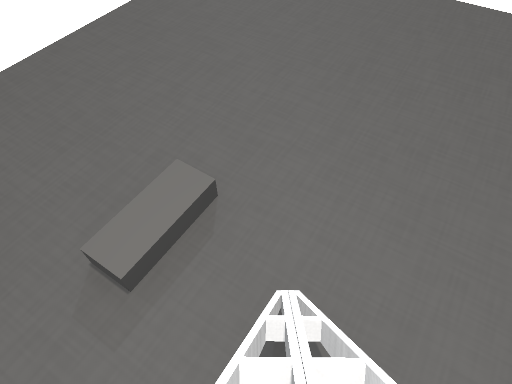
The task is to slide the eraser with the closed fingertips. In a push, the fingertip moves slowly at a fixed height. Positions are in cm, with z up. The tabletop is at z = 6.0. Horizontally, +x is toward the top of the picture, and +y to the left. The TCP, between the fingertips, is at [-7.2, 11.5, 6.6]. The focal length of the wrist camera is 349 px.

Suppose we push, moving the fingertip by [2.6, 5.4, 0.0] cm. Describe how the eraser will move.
It slides, and turns clockwise by about 25° (seen from above).

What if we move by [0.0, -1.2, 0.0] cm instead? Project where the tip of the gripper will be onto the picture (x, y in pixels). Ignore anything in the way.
[323, 296]

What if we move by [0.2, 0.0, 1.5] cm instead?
[290, 272]
